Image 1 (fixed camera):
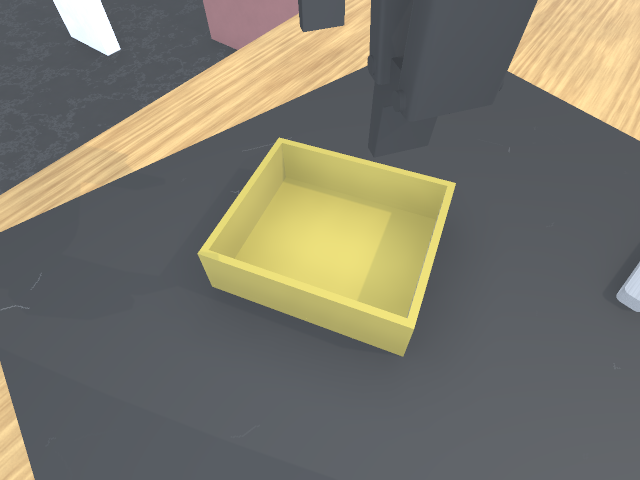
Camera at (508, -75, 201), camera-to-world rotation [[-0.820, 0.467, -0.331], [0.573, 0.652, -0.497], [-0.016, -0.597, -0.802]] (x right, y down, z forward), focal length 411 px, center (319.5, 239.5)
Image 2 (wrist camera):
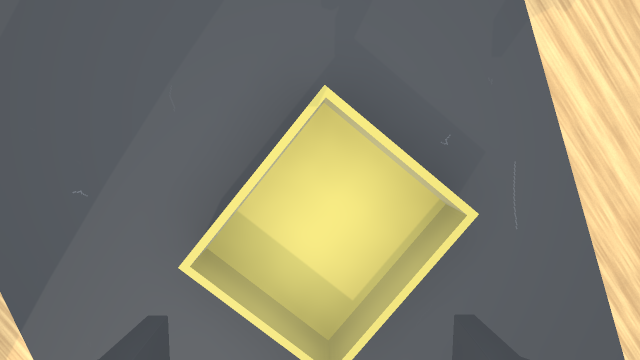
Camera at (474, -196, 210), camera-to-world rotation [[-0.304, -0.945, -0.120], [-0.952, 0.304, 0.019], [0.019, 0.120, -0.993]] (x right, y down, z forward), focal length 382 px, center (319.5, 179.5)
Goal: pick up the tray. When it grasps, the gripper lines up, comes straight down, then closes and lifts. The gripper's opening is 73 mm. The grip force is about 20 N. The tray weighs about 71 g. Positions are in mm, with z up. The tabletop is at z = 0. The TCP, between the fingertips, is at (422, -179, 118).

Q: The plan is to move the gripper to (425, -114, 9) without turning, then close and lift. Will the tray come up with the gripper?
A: Yes
